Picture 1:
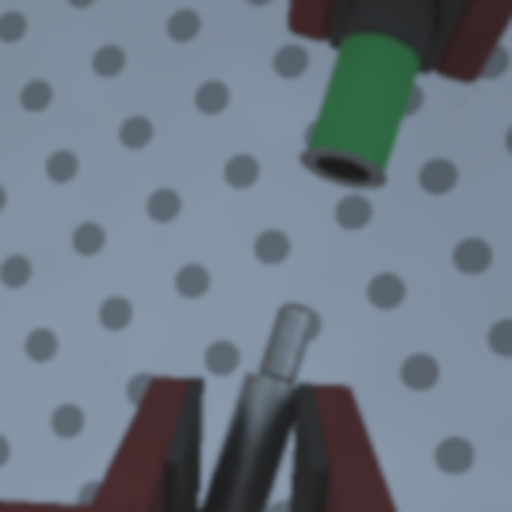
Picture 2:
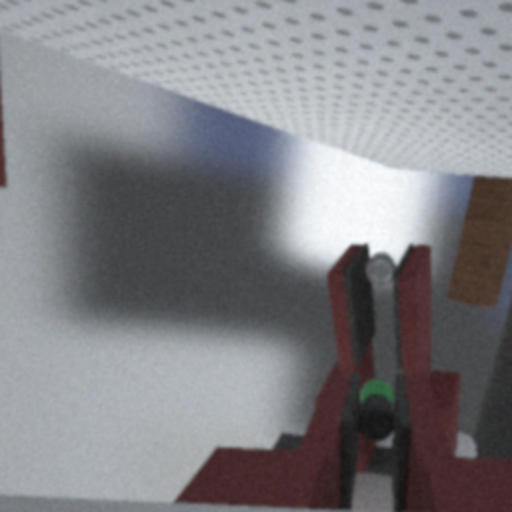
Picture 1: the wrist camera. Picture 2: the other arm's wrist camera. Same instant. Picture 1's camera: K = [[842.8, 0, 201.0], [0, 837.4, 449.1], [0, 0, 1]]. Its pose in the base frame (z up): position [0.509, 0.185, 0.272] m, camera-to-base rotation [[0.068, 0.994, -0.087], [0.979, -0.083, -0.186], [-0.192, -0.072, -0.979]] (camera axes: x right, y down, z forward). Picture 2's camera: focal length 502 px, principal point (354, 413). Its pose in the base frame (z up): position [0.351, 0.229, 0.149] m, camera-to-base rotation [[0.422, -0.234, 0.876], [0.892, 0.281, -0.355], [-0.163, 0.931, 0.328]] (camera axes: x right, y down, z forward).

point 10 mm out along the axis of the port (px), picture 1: (313, 262)
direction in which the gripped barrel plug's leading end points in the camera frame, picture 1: [0.31, -0.95, 0.00]

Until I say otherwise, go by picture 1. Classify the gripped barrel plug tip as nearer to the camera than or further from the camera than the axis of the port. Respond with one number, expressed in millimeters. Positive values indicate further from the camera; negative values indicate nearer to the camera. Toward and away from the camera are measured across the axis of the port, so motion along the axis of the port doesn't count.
32

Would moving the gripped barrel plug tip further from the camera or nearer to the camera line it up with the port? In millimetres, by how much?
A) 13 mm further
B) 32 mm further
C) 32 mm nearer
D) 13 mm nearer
C
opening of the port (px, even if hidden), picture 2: (377, 395)
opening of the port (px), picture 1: (343, 169)
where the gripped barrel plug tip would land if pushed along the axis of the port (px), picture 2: (381, 274)
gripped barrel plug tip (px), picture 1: (299, 307)
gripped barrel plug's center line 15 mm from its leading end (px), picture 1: (266, 409)
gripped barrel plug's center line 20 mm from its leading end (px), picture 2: (381, 267)

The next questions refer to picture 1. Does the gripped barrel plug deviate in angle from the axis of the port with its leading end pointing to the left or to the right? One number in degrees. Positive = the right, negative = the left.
0.3
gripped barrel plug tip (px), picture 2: (381, 272)
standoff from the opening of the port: 9 mm
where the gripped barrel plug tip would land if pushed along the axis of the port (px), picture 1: (318, 248)

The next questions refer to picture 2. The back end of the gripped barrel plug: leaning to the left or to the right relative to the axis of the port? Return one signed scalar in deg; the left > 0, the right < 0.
0.2
